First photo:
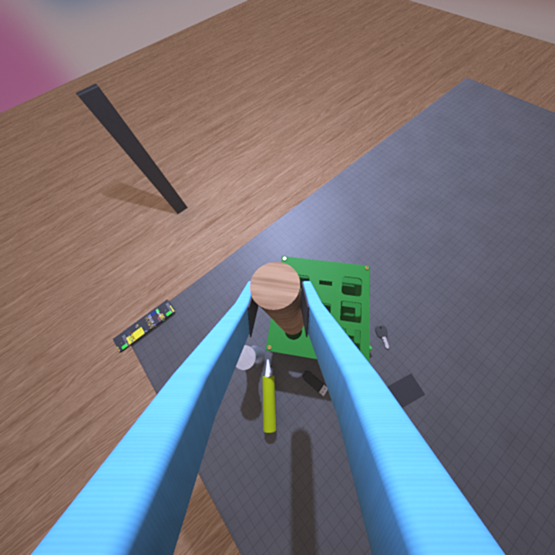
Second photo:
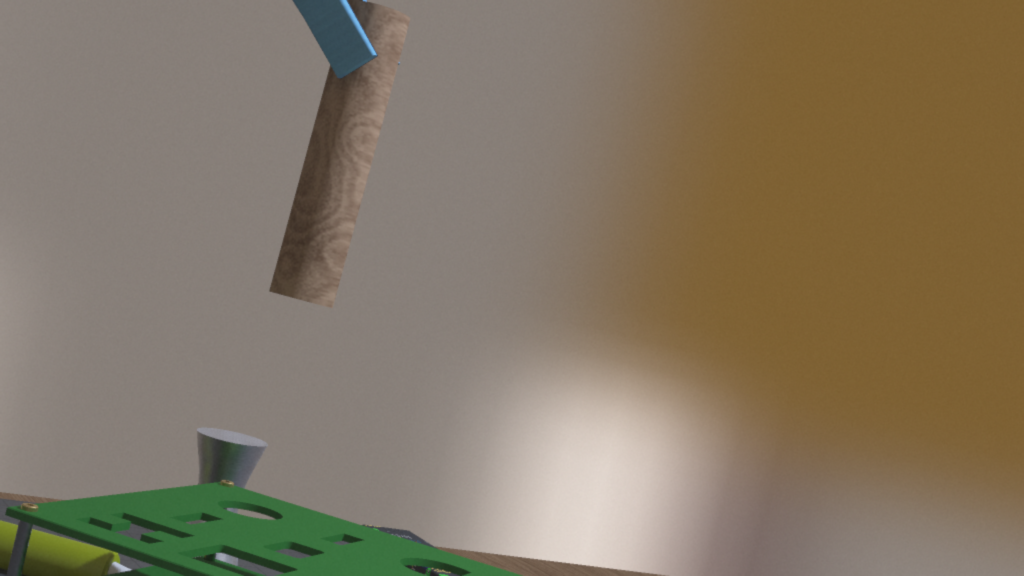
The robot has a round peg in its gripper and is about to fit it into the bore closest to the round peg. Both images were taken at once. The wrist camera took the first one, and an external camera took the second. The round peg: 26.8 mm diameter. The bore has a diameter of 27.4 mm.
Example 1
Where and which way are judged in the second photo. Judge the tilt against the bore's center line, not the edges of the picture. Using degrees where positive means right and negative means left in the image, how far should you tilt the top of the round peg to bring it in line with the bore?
-2°

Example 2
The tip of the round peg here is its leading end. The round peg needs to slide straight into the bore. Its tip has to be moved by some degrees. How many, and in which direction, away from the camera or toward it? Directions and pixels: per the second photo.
3 degrees, away from the camera.

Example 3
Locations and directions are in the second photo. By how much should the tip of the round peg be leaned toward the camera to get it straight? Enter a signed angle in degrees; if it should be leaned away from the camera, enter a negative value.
-3°

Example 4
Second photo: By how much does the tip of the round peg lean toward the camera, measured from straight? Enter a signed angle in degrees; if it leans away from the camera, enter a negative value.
3°
